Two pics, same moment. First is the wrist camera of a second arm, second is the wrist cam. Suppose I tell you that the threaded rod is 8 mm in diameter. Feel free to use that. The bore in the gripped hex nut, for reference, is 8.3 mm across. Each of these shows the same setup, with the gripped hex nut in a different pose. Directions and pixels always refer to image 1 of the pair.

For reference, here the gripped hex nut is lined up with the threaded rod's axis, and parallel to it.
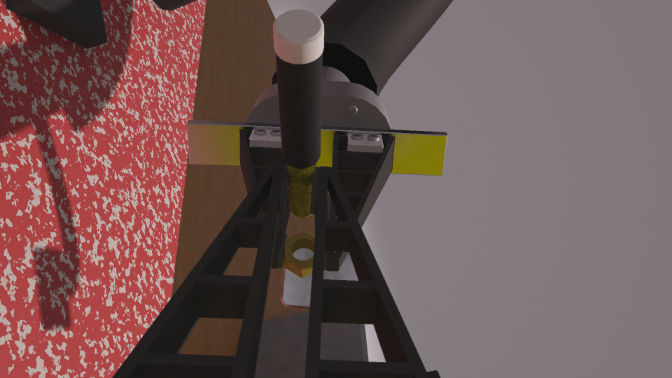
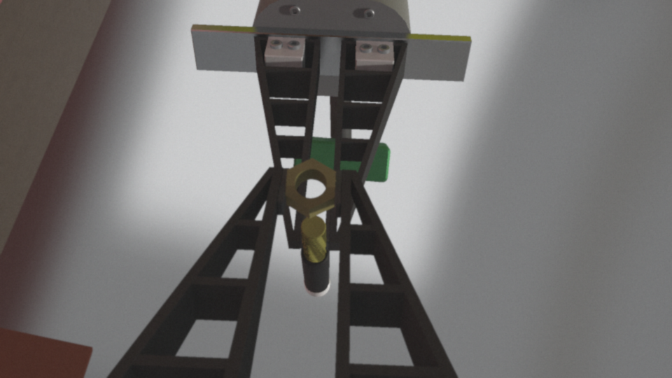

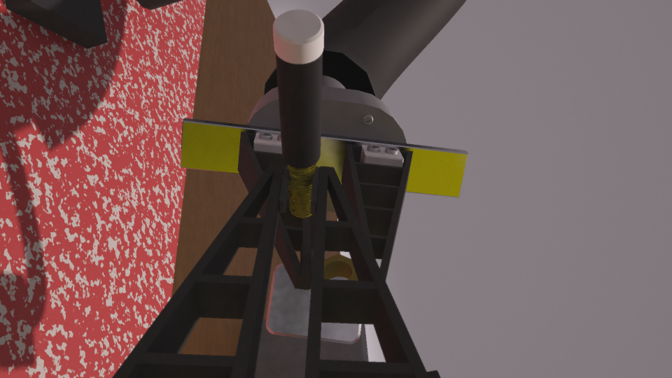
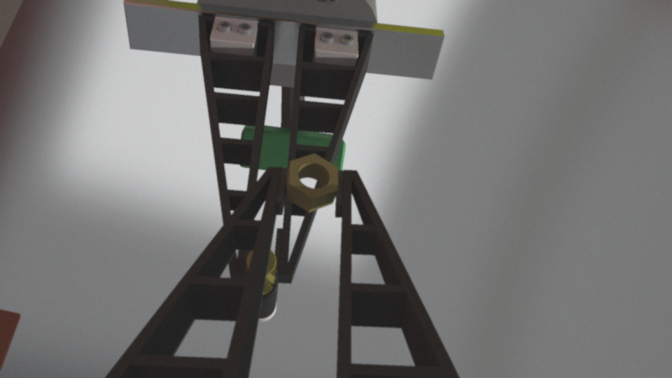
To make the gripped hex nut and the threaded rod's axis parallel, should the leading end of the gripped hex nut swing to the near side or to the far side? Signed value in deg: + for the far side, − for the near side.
-15

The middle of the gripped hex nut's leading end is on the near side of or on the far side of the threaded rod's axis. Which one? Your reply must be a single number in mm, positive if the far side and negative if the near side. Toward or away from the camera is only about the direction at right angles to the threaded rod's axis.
-20

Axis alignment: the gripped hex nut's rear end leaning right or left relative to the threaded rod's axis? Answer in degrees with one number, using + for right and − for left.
+5

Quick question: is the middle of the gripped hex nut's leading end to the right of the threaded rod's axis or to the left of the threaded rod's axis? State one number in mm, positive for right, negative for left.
+11

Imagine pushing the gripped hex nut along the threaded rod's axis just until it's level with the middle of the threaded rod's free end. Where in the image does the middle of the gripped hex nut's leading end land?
[337, 268]

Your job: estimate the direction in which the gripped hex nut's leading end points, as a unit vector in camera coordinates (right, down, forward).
[-0.06, -0.76, -0.64]

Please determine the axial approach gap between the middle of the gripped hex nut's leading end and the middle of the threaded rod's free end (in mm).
2 mm

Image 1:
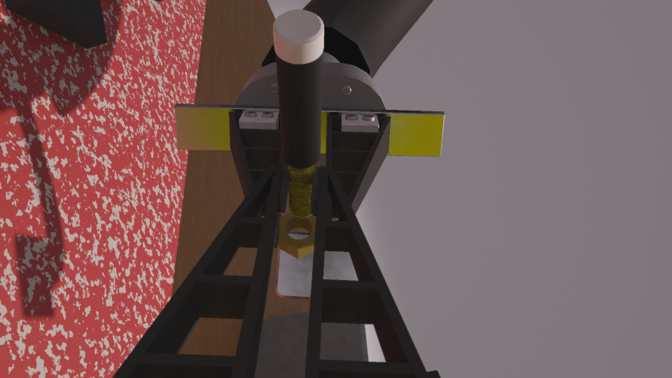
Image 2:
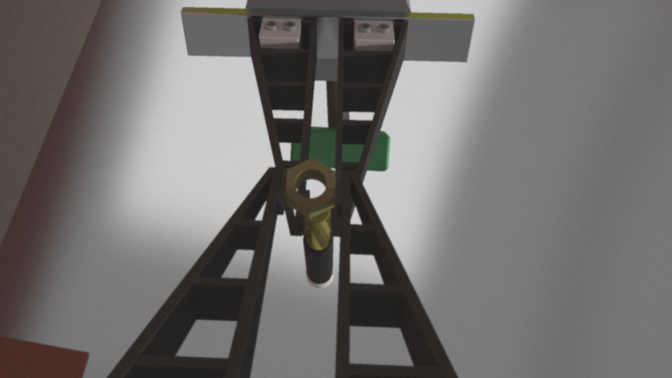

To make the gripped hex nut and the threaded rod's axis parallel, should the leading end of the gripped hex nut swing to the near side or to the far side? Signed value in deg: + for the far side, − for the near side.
0

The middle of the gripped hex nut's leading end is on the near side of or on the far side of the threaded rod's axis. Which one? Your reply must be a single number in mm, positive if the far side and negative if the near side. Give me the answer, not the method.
0

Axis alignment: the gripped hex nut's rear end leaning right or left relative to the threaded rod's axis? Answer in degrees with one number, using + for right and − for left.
0

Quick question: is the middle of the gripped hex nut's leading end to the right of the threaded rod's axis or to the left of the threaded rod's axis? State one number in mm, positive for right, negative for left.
-1

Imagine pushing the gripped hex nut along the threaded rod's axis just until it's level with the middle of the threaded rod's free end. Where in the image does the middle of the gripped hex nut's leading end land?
[298, 207]

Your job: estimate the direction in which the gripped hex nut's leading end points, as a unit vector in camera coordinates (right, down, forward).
[0.03, -0.56, -0.82]

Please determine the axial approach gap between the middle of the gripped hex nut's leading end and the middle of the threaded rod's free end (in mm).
12 mm

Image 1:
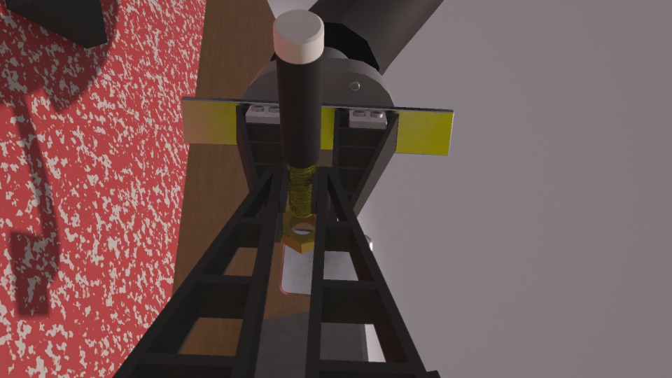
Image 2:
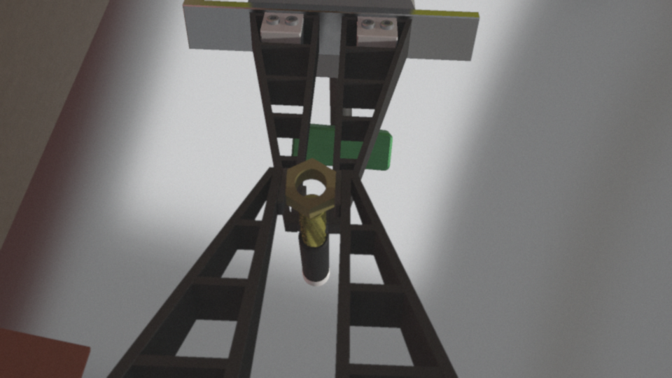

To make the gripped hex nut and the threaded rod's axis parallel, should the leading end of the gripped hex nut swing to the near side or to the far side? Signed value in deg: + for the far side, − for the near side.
0

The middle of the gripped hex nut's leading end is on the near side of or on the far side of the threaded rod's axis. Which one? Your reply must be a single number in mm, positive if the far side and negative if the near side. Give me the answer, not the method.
0

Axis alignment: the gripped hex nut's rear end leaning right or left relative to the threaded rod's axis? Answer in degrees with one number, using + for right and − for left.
0

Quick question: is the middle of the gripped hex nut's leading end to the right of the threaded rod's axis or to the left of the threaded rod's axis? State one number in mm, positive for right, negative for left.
0

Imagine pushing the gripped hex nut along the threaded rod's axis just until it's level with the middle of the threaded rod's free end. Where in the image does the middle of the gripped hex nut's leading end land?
[302, 207]

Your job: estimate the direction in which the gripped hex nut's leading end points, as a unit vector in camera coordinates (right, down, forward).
[0.03, -0.57, -0.82]

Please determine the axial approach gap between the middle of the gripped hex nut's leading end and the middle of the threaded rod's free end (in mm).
9 mm

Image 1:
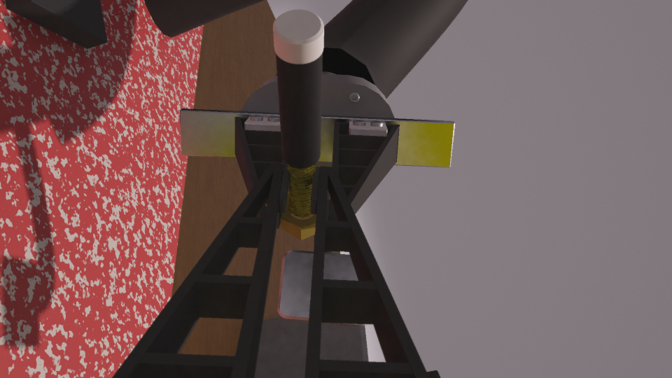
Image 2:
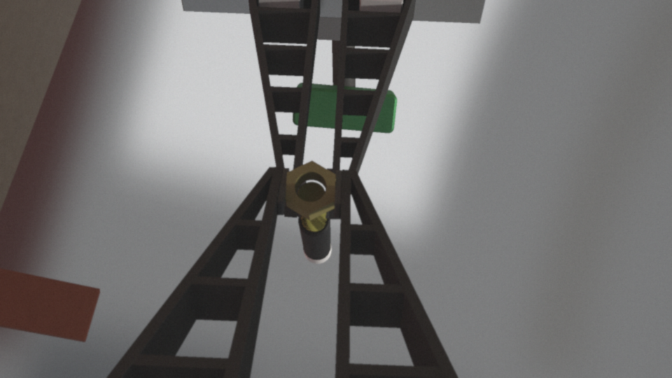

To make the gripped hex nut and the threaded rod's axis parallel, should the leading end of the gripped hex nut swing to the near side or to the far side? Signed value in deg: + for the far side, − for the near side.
0

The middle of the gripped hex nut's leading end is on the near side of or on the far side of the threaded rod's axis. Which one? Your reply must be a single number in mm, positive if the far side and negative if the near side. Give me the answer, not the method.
0

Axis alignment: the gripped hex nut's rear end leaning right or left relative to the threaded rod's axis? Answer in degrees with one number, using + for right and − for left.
0

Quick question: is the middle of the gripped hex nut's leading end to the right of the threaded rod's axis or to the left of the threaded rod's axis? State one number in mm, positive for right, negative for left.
0

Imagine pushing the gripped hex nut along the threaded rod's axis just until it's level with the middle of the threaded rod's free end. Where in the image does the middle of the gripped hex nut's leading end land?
[302, 207]

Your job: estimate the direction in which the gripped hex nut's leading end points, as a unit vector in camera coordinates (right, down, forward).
[0.03, -0.56, -0.82]

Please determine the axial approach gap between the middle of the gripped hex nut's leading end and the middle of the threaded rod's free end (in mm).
0 mm

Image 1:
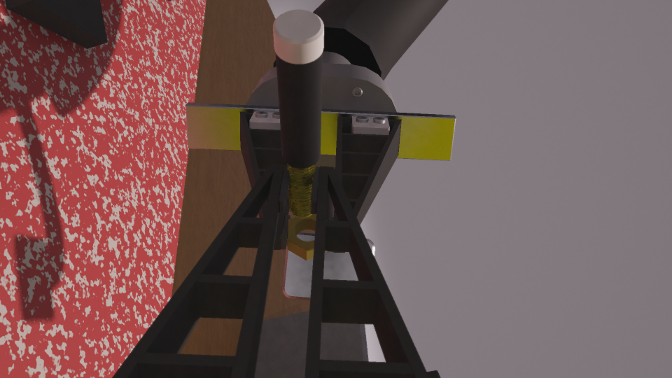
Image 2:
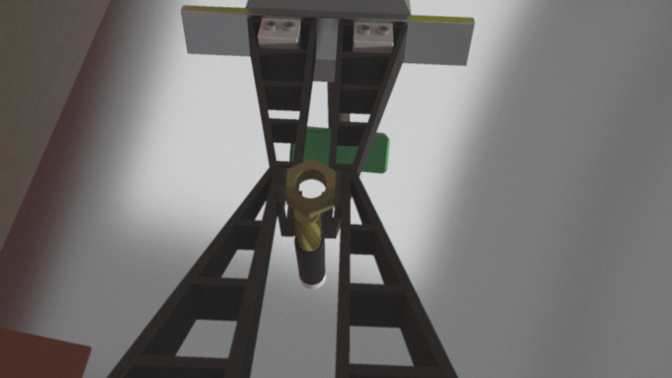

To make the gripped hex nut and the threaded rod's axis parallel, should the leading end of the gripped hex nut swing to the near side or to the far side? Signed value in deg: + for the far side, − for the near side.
0

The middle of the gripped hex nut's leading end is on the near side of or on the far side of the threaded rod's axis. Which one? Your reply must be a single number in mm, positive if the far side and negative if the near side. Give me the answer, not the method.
-1

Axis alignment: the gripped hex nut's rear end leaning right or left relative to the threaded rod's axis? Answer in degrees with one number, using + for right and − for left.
0

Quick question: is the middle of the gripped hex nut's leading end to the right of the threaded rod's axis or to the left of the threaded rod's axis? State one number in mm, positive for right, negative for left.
+2

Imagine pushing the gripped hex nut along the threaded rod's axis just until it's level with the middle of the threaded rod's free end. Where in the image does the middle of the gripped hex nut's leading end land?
[307, 208]

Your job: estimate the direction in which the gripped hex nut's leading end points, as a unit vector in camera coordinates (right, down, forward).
[0.03, -0.56, -0.82]

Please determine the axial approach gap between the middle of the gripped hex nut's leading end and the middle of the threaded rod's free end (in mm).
12 mm
